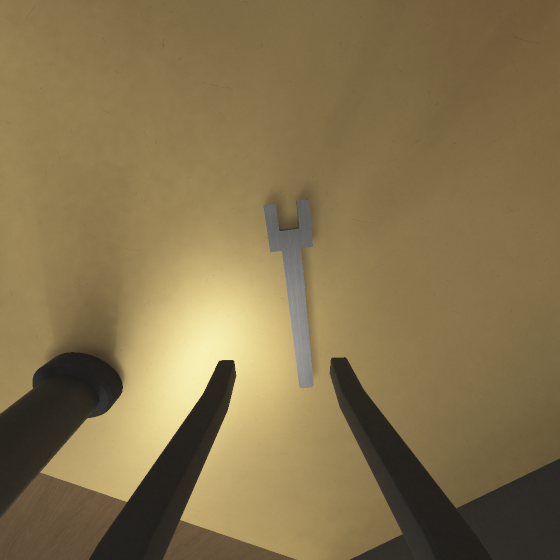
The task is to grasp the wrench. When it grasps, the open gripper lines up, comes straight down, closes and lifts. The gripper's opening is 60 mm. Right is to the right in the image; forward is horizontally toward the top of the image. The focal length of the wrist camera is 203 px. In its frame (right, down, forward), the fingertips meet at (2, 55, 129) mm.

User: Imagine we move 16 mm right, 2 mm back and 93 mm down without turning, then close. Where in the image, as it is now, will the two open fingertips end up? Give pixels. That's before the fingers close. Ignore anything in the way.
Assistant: (268, 302) and (324, 301)

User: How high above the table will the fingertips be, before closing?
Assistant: 4 mm

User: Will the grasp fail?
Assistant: No

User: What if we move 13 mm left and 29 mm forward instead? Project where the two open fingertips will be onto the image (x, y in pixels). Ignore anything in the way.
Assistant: (208, 330) and (311, 328)

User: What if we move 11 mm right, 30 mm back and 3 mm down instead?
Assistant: (255, 397) and (340, 395)
